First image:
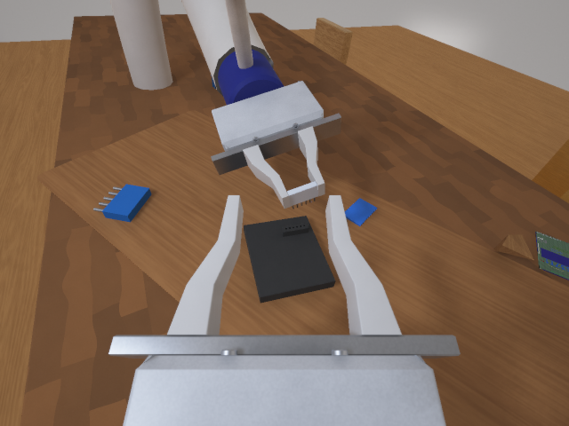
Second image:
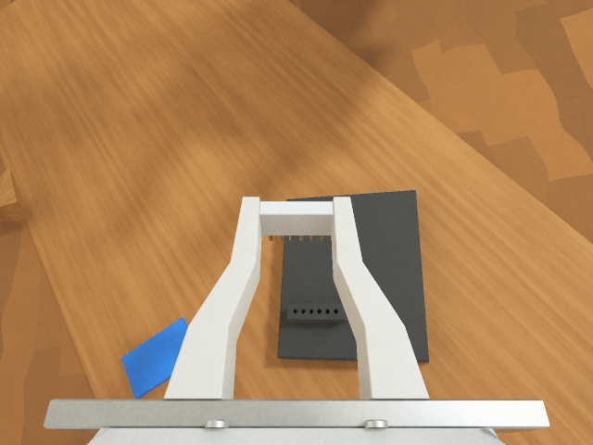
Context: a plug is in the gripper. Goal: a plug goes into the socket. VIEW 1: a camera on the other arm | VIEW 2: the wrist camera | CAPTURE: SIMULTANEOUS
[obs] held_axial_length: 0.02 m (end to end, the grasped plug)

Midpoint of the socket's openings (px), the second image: (315, 311)

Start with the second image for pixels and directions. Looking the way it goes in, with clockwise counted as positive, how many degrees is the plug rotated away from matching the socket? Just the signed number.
-3

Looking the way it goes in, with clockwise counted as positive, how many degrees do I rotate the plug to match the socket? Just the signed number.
+3

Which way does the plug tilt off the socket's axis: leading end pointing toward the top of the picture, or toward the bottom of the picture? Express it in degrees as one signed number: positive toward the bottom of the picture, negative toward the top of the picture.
+7

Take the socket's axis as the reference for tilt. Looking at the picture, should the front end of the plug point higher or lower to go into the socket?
higher
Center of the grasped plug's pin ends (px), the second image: (296, 239)
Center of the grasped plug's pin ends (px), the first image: (304, 204)
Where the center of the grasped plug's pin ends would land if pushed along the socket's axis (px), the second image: (321, 274)
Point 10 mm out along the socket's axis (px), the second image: (309, 306)
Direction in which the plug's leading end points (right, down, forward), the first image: [0.13, 0.54, 0.83]
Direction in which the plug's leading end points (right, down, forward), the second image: [0.00, 0.50, 0.87]
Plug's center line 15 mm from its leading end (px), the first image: (302, 192)

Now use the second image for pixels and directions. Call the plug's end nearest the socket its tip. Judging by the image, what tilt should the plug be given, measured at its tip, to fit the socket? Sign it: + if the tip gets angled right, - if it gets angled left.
14°
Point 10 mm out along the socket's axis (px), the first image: (296, 219)
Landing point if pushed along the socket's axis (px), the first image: (298, 240)
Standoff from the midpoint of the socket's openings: 44.4 mm

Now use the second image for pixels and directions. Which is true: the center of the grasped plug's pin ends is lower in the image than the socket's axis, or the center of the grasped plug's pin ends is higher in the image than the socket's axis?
Higher

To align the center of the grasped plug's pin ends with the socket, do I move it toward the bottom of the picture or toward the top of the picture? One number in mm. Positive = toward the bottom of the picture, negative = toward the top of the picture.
+15.9
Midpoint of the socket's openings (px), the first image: (295, 227)

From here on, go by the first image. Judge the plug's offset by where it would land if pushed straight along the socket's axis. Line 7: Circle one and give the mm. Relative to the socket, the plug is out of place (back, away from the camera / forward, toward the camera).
Forward, toward the camera, 15.7 mm

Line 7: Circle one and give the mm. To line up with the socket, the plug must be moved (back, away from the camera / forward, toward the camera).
Back, away from the camera, 15.7 mm
